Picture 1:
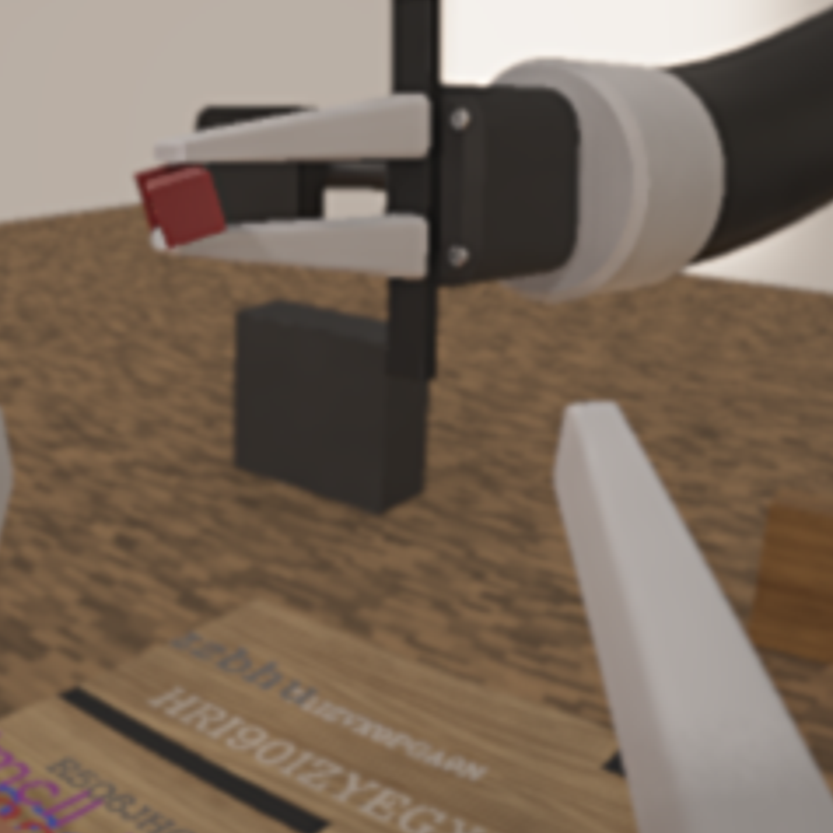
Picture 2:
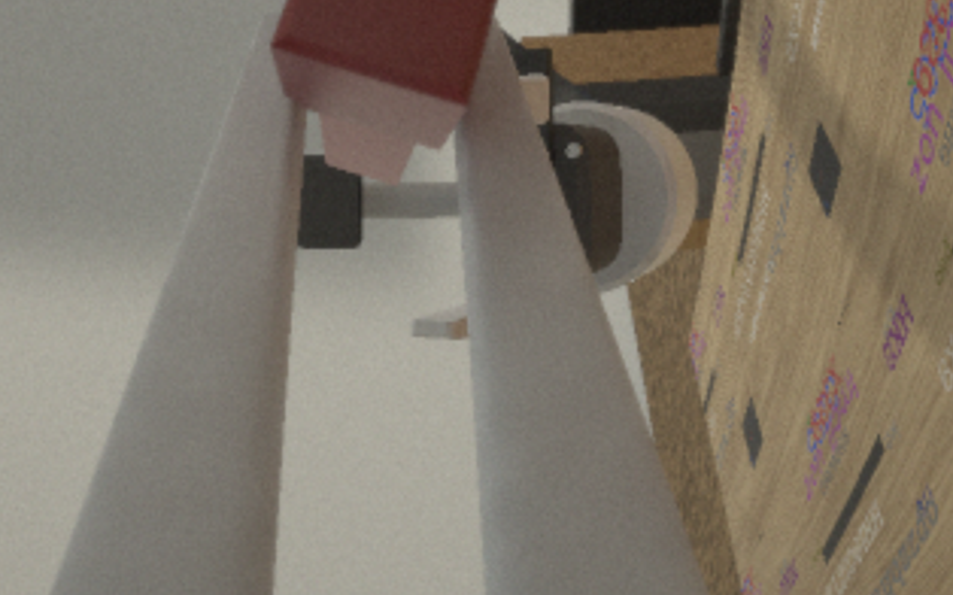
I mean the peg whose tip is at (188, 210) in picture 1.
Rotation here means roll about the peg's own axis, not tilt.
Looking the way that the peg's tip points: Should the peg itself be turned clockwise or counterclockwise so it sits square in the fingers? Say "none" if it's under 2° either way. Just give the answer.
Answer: counterclockwise
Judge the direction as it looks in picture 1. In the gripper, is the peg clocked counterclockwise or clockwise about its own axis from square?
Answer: counterclockwise
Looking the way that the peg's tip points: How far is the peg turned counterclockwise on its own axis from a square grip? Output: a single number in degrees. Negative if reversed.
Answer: -17.4
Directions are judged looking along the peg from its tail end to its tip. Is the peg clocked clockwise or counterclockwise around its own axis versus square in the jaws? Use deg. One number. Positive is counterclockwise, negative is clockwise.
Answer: -17.4
